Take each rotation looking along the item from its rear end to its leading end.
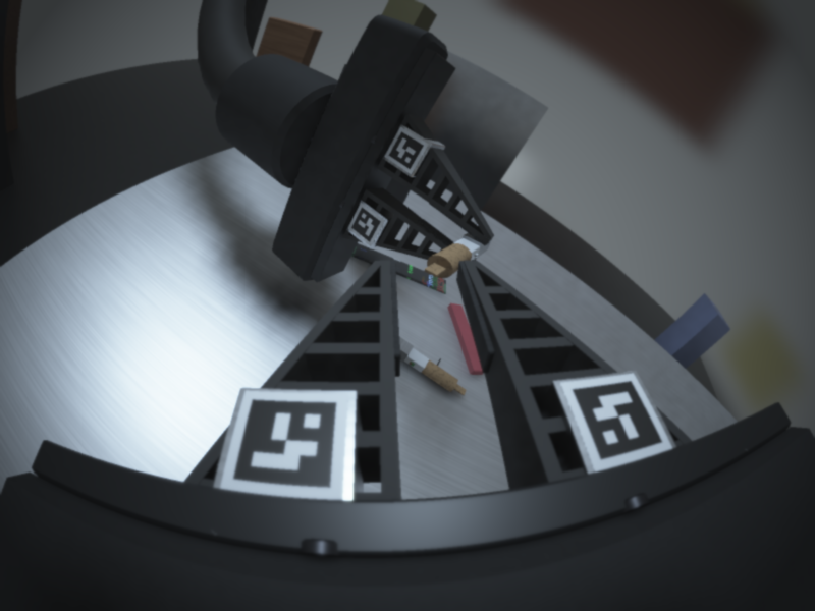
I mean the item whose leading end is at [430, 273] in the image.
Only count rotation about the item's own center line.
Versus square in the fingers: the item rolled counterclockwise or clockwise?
Clockwise
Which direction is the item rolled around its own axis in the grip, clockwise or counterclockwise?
Clockwise
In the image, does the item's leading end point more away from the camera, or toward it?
Toward
